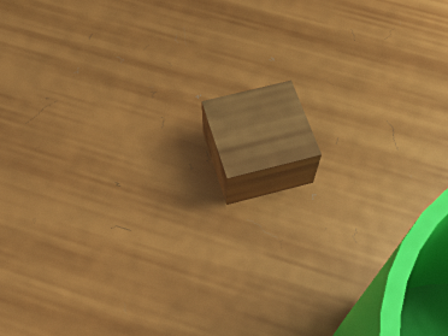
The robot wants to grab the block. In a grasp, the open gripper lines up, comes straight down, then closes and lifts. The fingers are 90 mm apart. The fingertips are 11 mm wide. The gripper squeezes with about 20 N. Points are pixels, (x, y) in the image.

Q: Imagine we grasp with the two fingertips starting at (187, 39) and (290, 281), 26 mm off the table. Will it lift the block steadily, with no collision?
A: No
